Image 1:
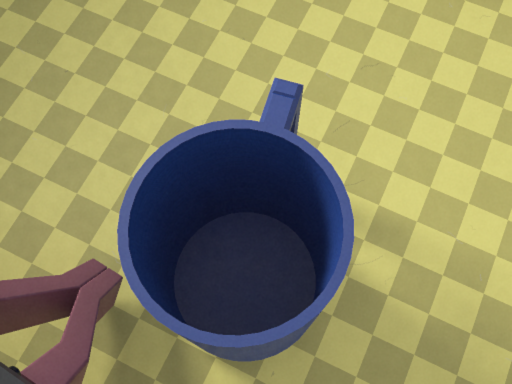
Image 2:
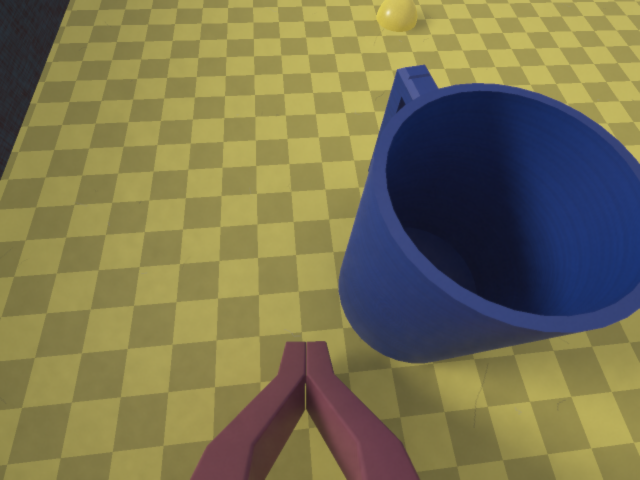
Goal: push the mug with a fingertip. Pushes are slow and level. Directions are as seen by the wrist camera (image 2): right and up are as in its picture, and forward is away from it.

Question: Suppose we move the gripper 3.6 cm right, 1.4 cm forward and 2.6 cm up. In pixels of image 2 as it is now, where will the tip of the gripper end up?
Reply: [380, 295]

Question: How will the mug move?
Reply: It slides along with almost no turn.
